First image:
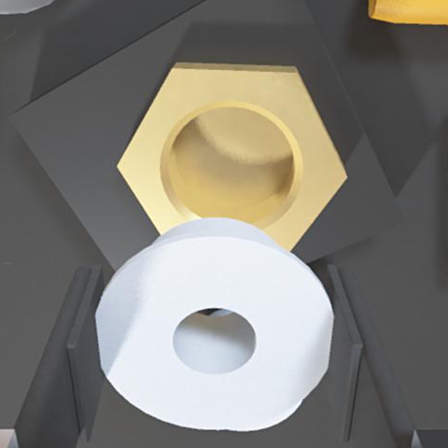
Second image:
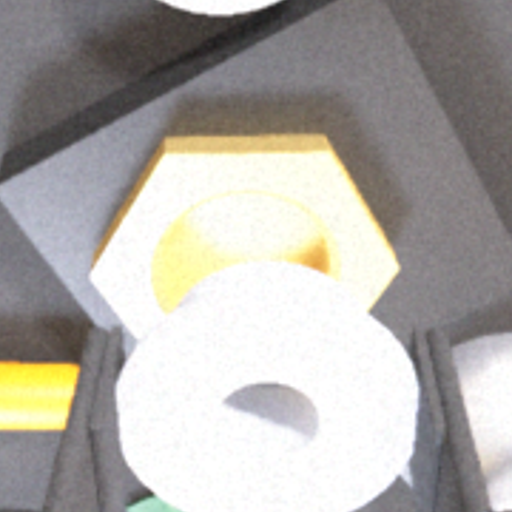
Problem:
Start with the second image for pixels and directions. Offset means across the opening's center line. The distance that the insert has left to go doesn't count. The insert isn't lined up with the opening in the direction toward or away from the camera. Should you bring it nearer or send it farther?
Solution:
Farther

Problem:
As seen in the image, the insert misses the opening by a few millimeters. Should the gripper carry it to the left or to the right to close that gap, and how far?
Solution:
To the left, 2.0 mm

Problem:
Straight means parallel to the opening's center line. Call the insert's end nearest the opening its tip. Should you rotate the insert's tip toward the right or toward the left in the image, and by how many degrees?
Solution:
Toward the left, 5°

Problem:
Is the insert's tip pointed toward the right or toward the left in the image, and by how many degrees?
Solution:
Toward the right, 5°

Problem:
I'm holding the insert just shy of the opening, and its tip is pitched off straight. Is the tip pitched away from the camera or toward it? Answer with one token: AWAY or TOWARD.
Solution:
AWAY

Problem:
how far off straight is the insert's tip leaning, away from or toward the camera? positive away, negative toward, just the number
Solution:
+2°

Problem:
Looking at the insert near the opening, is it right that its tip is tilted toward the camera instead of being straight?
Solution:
No
